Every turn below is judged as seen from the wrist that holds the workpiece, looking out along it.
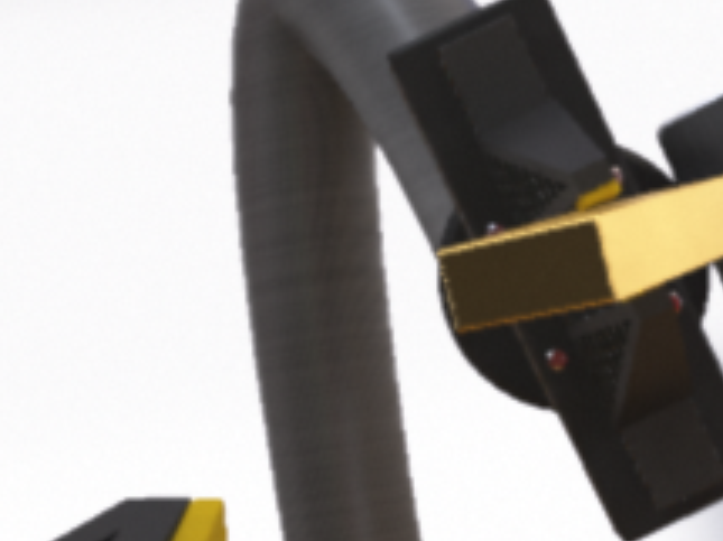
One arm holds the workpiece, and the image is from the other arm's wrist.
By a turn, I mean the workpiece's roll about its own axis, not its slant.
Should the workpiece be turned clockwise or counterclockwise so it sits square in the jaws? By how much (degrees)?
clockwise, 13°
